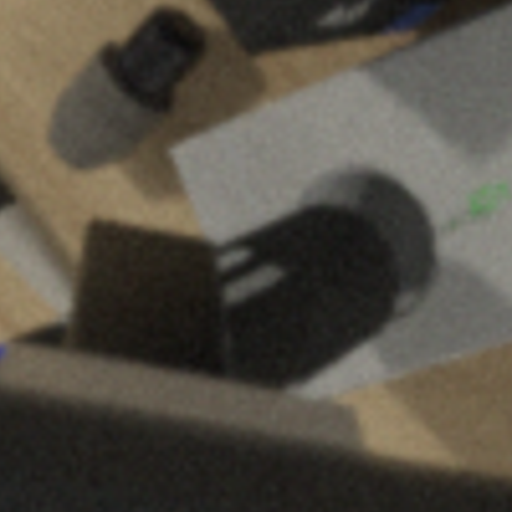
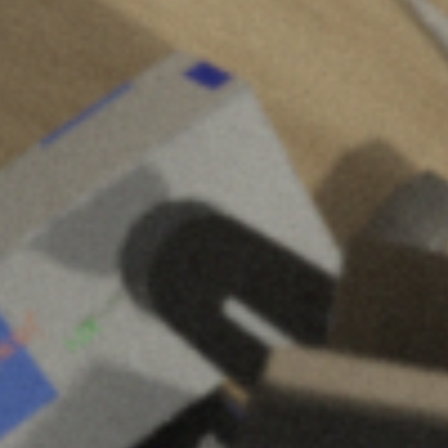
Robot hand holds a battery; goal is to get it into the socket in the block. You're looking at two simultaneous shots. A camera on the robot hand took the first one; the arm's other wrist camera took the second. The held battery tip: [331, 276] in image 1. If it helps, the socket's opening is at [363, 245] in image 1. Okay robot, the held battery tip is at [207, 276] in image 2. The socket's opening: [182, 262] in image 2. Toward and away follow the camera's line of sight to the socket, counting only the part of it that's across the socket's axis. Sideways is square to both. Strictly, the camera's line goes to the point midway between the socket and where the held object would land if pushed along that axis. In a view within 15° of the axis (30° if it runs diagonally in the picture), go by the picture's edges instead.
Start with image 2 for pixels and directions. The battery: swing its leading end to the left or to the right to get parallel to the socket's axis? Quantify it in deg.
Right, 2°
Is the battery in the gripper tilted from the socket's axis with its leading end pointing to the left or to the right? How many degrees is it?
Left, 2°
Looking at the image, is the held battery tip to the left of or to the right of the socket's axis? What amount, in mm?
Left, 0.3 mm
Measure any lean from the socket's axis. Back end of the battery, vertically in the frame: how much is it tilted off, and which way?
2°, up
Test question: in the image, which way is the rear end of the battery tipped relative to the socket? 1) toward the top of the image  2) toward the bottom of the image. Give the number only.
1
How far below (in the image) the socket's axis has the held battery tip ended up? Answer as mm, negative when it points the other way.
-2.0
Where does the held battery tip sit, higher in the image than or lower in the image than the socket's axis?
Higher
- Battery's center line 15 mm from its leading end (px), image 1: [281, 303]
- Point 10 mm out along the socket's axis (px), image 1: [336, 258]
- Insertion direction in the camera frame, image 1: [0.54, -0.26, 0.80]
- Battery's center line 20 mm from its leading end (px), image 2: [260, 313]
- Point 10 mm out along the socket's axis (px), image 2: [203, 282]
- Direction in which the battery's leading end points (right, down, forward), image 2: [-0.50, -0.33, 0.80]
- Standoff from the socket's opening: 12.5 mm
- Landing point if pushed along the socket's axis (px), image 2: [180, 252]
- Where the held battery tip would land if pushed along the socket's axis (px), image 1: [365, 258]
